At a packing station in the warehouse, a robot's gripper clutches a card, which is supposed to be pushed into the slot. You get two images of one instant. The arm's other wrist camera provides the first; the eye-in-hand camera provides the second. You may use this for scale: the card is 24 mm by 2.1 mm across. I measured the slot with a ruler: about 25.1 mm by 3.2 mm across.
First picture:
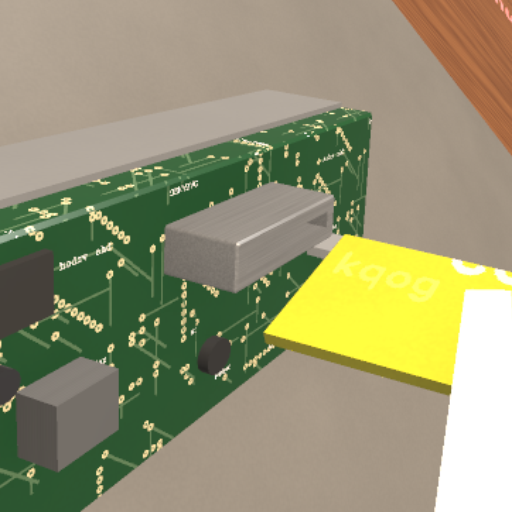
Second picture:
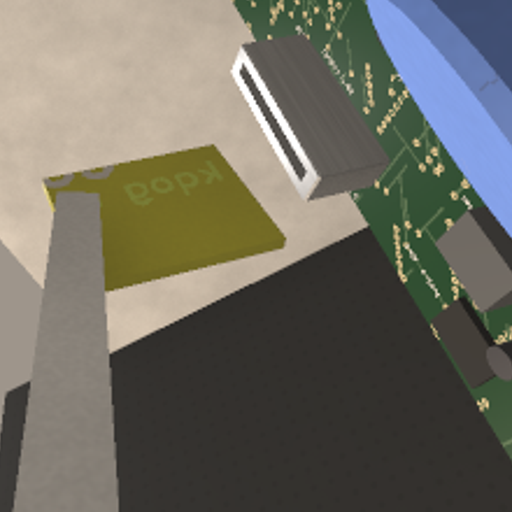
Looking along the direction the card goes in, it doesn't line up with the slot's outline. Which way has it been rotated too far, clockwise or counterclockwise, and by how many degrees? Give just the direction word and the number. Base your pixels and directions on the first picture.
counterclockwise 18
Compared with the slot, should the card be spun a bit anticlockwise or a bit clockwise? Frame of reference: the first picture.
clockwise
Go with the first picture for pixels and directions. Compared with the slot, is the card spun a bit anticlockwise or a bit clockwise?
anticlockwise
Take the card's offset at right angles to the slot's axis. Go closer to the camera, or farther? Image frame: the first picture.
Farther.
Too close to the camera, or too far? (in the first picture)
Too close.
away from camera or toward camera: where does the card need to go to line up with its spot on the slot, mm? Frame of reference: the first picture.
away from camera, 11.6 mm
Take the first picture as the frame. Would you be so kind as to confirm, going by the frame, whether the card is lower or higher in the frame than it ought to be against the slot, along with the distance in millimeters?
Lower, 6.3 mm
